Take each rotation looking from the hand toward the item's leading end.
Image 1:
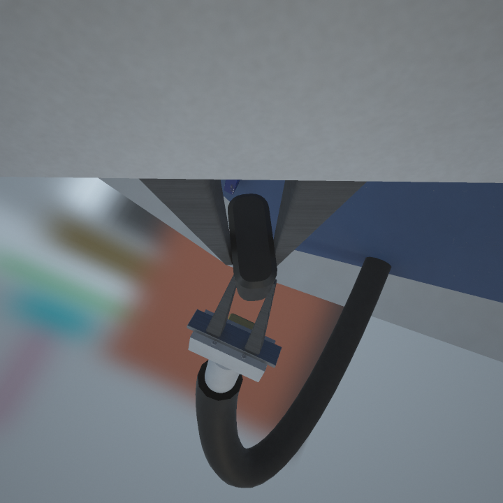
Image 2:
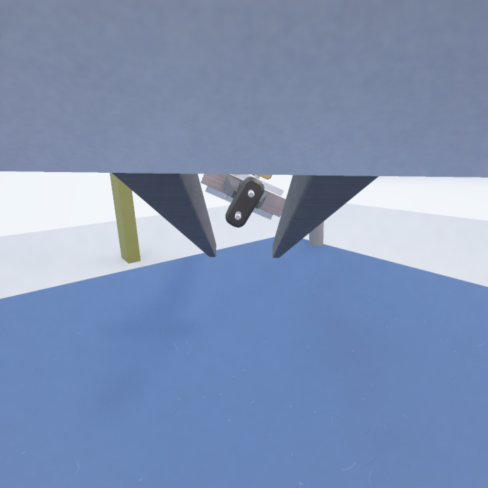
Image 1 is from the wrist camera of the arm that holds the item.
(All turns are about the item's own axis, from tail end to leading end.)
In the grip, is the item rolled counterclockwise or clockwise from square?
counterclockwise
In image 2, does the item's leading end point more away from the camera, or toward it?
toward
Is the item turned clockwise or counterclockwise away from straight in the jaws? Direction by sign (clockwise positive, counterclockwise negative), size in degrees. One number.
-7.0
